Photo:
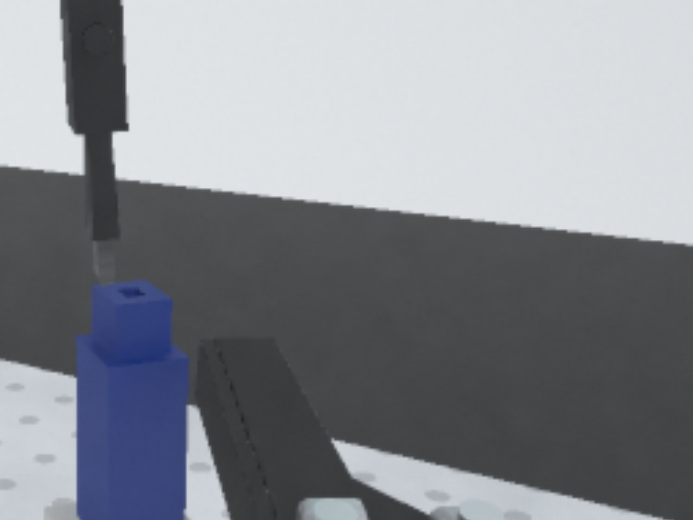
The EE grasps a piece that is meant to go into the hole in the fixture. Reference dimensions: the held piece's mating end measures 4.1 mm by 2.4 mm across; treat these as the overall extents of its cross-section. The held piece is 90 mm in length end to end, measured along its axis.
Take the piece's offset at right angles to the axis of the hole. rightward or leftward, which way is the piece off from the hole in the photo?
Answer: leftward
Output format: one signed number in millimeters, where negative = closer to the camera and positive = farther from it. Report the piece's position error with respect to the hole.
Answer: -6
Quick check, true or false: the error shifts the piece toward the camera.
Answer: True
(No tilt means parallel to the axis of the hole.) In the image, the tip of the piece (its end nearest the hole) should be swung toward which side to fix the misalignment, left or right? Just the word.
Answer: left
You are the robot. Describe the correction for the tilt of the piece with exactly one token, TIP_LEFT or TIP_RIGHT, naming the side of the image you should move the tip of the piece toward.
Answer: TIP_LEFT
